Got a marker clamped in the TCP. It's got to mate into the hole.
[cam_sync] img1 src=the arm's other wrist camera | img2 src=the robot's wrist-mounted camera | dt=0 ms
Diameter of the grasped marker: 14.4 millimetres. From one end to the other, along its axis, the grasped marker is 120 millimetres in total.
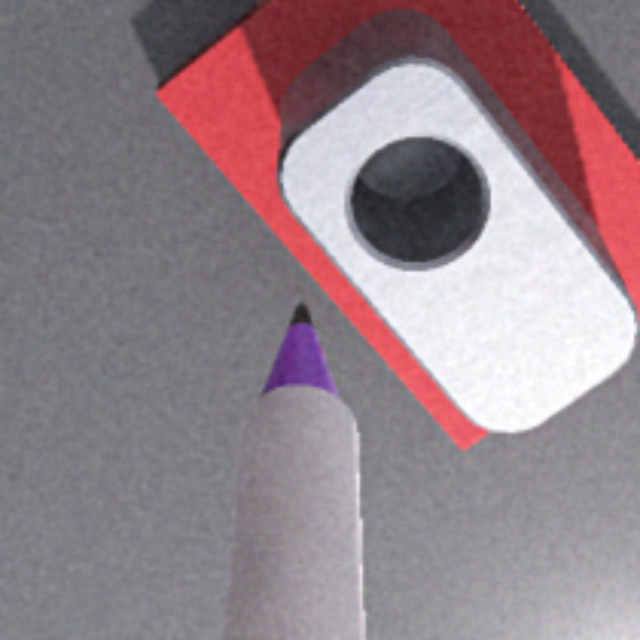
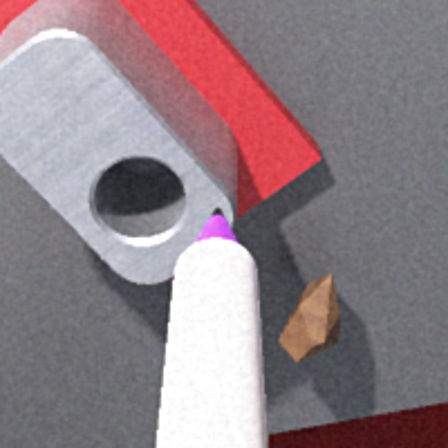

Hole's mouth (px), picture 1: (417, 202)
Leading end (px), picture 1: (301, 307)
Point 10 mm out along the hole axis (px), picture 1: (421, 224)
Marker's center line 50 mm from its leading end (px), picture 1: (296, 527)
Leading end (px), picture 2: (217, 210)
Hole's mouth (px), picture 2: (139, 201)
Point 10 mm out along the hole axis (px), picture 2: (136, 223)
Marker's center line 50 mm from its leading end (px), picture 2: (215, 327)
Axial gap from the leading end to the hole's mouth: 20.4 mm
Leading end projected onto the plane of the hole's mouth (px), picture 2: (218, 165)
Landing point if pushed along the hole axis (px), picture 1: (302, 256)
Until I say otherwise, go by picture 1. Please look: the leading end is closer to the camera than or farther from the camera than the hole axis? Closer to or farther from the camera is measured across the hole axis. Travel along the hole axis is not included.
Farther
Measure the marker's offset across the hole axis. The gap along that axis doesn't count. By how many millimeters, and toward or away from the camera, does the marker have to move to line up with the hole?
7.3 mm toward the camera.
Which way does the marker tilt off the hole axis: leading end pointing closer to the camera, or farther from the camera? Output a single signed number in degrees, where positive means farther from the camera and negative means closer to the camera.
-7
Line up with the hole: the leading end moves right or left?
Right
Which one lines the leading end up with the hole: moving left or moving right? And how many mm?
Right, 17.9 mm
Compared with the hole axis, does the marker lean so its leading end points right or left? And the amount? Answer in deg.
Right, 1°
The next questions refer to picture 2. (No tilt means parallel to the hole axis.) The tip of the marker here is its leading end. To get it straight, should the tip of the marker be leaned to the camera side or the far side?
Lean it 7° to the camera side.
